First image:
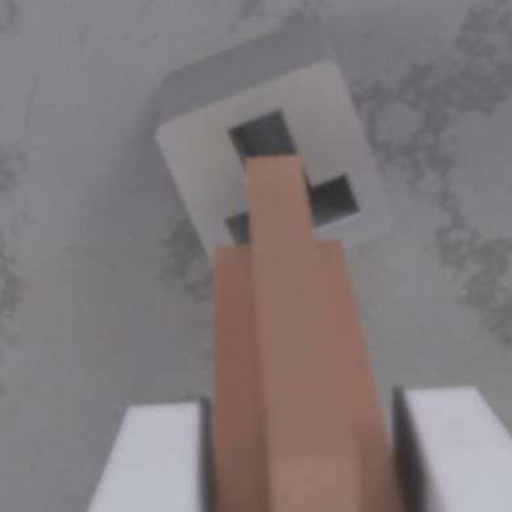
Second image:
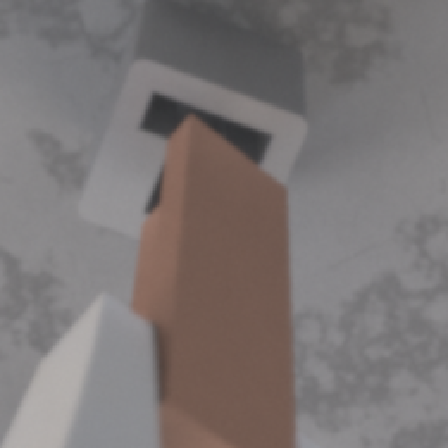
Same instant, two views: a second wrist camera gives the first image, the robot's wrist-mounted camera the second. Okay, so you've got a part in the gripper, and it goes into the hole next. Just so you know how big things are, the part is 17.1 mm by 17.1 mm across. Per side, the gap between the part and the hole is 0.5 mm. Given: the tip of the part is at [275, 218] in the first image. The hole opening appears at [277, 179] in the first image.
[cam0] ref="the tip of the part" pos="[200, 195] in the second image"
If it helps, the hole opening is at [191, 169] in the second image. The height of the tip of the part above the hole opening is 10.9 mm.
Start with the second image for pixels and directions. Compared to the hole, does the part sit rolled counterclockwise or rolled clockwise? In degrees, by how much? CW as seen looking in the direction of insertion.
Clockwise, 19°
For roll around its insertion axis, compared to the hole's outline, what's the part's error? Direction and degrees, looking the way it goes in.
Clockwise 19°
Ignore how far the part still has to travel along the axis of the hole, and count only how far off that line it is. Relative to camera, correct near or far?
Far
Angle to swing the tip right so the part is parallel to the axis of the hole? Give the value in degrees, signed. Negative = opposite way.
0
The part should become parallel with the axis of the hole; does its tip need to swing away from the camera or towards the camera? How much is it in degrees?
Towards, 1°
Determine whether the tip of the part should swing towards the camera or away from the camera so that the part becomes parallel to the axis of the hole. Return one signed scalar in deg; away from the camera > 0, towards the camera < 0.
-1
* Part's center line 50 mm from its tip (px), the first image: [298, 398]
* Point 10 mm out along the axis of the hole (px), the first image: [280, 203]
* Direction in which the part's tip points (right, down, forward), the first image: [-0.03, -0.45, 0.89]
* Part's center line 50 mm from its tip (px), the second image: [187, 375]
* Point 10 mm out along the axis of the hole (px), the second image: [188, 198]
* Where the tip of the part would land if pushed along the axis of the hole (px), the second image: [202, 163]
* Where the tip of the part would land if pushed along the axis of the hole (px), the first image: [272, 191]
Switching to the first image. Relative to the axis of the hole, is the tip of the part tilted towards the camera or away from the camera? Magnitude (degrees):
Towards, 1°
